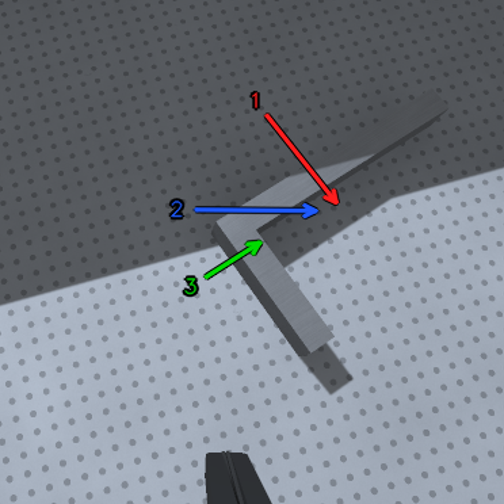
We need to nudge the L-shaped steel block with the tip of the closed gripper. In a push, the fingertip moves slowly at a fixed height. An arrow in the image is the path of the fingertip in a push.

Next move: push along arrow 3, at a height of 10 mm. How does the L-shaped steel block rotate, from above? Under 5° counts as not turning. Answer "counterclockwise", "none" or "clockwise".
none
